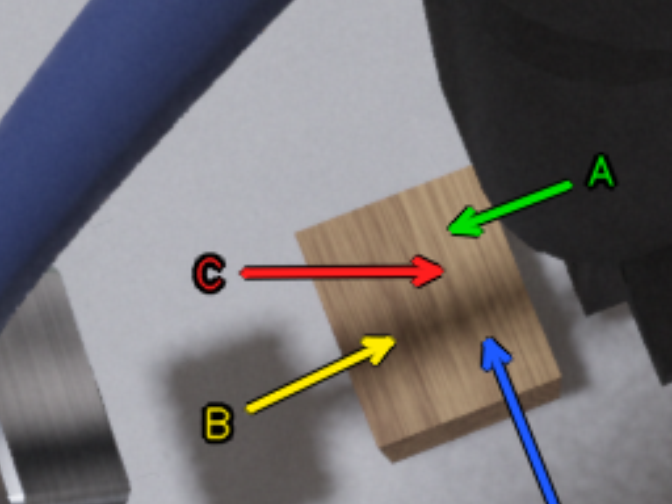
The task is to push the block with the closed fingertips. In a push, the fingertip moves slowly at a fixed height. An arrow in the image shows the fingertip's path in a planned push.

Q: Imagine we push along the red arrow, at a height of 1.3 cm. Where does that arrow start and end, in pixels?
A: From [245, 273] to [437, 271]

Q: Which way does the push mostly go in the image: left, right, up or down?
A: right

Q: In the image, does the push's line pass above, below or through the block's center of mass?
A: Above it

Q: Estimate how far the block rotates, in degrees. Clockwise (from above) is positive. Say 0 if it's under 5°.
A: 24
